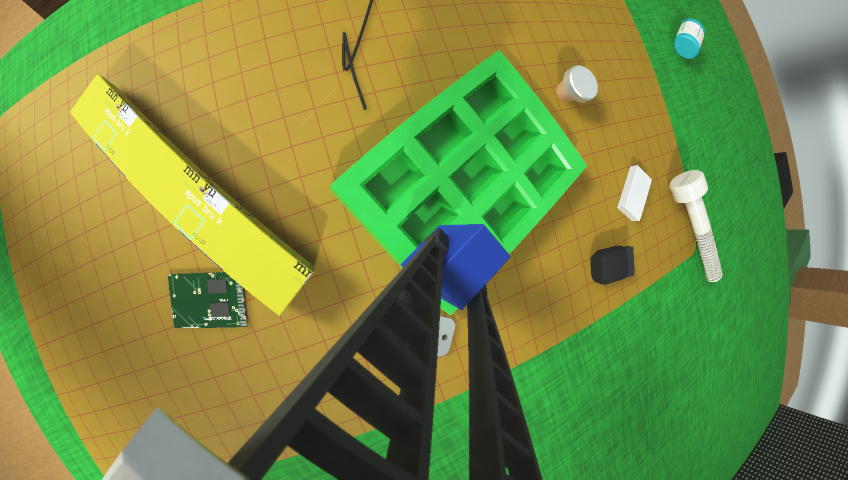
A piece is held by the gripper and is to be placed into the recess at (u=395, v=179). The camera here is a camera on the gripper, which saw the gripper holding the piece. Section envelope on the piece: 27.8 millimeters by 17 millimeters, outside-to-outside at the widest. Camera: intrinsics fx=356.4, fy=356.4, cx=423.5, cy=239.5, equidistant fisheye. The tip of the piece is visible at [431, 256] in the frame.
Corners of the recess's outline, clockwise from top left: [364, 184], [404, 150], [426, 175], [387, 210]
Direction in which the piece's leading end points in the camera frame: [-0.27, -0.03, 0.96]
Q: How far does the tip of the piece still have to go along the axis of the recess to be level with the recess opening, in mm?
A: Can't tell exactly when looking along the axis: roughly 10 to 31 mm. A look from the side would settle it.
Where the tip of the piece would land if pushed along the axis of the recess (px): [420, 253]
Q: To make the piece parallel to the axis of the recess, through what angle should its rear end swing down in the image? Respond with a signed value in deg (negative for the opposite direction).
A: 0
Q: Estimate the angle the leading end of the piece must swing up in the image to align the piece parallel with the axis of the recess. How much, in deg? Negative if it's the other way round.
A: 0
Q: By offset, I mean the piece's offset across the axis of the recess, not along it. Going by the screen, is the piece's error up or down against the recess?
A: The error is down on the screen.
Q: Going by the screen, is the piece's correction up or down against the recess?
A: The correction is up on the screen.
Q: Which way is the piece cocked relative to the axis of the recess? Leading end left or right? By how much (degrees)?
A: 0°
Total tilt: 0°
